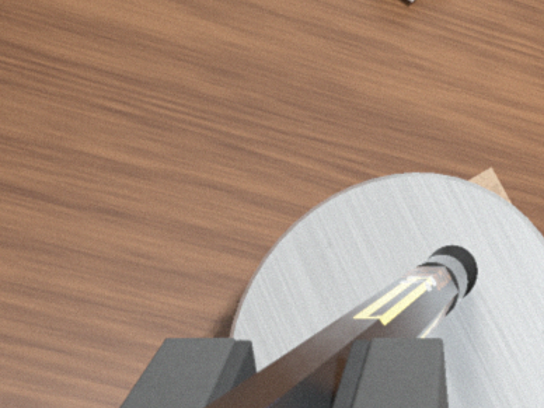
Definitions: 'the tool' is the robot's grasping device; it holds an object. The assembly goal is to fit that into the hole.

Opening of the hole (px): (450, 273)
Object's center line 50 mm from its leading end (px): (388, 329)
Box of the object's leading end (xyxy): [421, 260, 461, 303]
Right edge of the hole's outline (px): (477, 273)
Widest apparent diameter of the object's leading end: 43 px
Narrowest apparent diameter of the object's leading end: 40 px
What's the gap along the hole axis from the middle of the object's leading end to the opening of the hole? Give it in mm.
Unclear from nearly end-on: roughly 6 to 26 mm. A side view would settle it.
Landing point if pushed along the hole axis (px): (446, 290)
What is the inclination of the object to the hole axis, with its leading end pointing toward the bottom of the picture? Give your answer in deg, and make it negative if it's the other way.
-16
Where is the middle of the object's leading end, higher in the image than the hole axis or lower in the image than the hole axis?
Lower
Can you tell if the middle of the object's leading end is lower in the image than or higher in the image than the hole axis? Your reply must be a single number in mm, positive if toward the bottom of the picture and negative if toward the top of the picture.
2.8
